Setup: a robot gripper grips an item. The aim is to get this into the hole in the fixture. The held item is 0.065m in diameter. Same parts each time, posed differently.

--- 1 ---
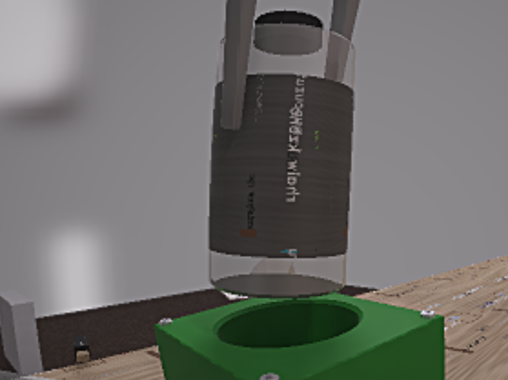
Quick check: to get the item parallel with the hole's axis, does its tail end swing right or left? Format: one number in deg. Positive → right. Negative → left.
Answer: -7
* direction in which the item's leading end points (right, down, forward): [-0.04, 0.99, 0.16]

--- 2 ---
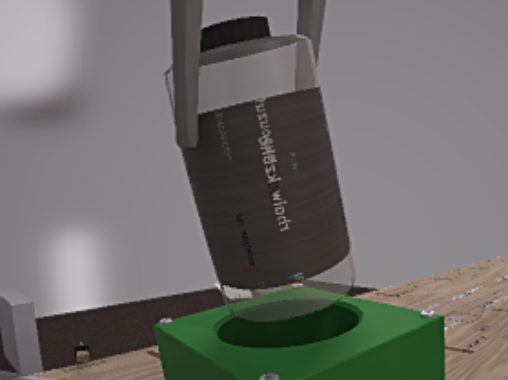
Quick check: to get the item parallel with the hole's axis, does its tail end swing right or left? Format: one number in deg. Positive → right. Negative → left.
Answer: 8
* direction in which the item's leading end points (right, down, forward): [0.18, 0.90, 0.39]

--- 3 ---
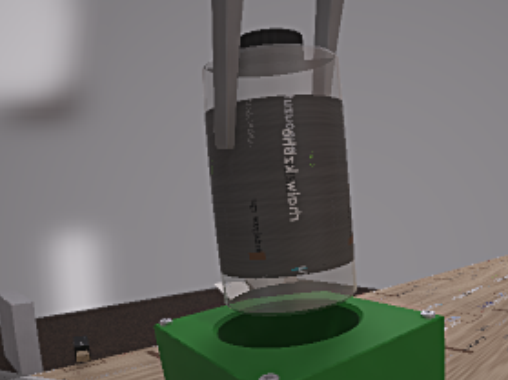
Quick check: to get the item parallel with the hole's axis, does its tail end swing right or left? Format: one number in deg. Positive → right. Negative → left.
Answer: 0
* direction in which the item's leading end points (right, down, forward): [0.08, 0.98, 0.21]

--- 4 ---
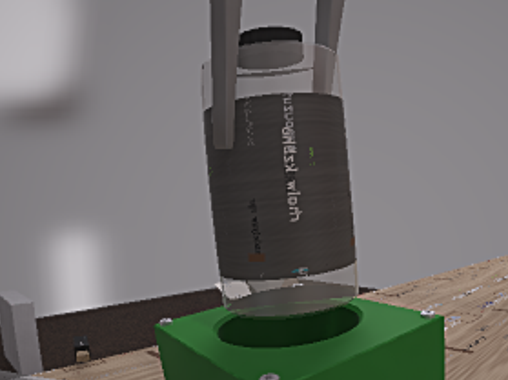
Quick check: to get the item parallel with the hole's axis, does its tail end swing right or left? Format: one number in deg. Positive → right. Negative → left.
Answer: 0
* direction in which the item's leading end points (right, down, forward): [0.09, 0.98, 0.19]

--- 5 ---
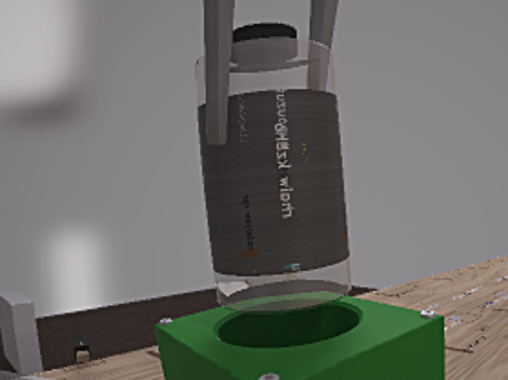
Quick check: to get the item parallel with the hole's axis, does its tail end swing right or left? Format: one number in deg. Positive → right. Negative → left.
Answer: 0
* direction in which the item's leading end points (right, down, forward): [0.08, 0.98, 0.21]

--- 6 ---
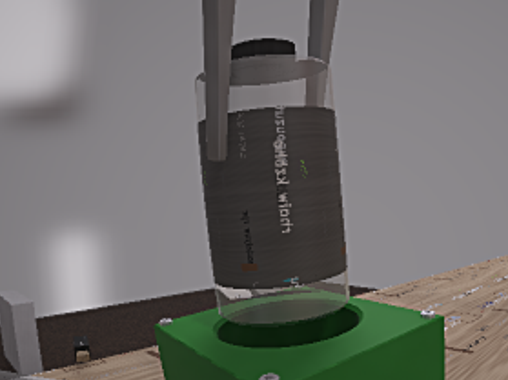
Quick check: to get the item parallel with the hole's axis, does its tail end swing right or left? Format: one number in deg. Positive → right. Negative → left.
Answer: 0
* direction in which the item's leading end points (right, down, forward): [0.08, 0.98, 0.21]

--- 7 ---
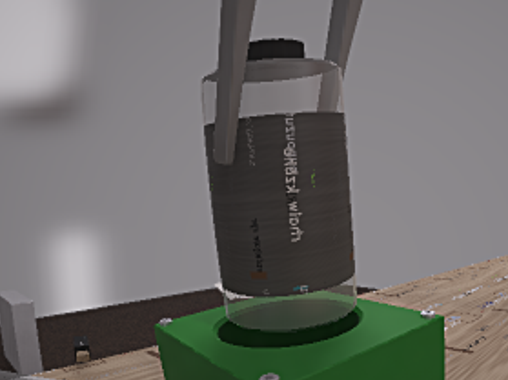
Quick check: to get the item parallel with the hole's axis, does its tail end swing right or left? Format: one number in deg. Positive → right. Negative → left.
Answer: 0
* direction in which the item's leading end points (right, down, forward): [0.07, 0.96, 0.26]

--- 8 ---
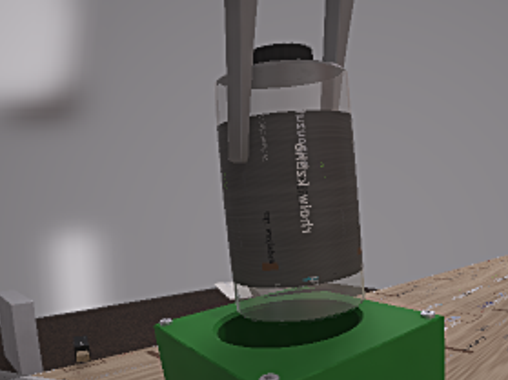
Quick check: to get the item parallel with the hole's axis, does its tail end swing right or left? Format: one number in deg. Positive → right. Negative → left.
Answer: 0
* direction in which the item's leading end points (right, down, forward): [0.08, 0.98, 0.21]
